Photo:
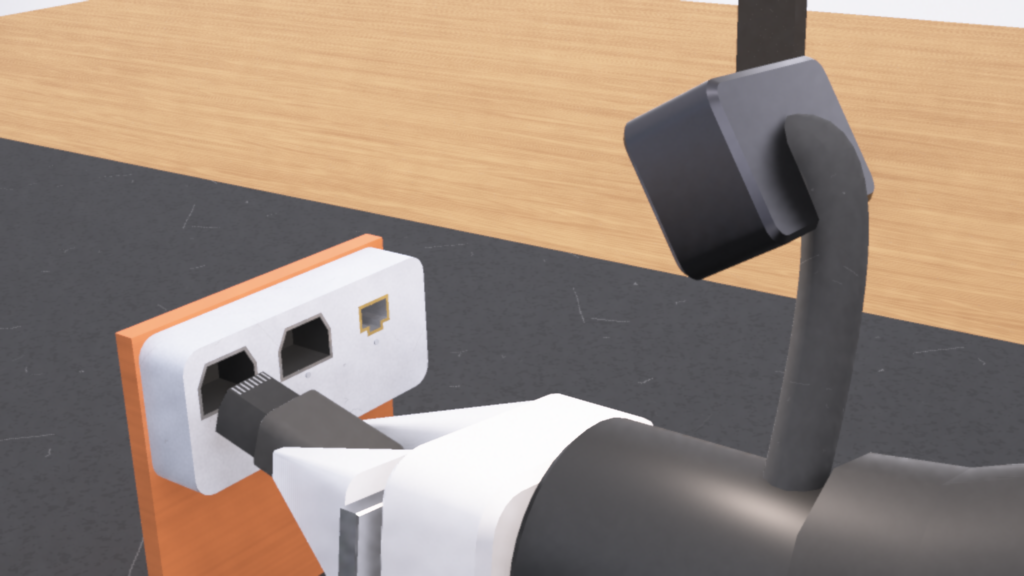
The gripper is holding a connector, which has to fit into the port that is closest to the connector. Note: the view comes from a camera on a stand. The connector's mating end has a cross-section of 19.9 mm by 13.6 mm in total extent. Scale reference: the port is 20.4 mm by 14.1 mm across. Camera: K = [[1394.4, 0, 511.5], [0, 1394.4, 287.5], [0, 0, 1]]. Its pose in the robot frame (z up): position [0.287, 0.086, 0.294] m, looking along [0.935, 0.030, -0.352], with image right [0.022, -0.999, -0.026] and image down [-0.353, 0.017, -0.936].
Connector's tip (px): (242,398)
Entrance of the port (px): (228,380)
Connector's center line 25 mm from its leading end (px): (307,441)
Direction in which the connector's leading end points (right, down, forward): [-0.80, -0.45, 0.39]
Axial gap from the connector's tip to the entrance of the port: 5.7 mm
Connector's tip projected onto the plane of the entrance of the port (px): (228,394)
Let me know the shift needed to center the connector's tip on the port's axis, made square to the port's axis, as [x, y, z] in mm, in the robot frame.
[0.3, -0.2, 4.1]
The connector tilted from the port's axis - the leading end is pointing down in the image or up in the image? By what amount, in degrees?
Up, 12.6 degrees
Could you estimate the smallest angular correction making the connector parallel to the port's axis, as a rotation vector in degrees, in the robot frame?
[-14, 10, -3]
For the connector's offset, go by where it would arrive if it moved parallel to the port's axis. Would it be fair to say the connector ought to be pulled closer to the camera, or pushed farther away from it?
pulled
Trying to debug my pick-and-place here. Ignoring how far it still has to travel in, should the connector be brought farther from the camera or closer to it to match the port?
Closer
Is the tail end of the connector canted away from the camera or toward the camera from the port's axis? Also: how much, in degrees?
Away, 12.8 degrees
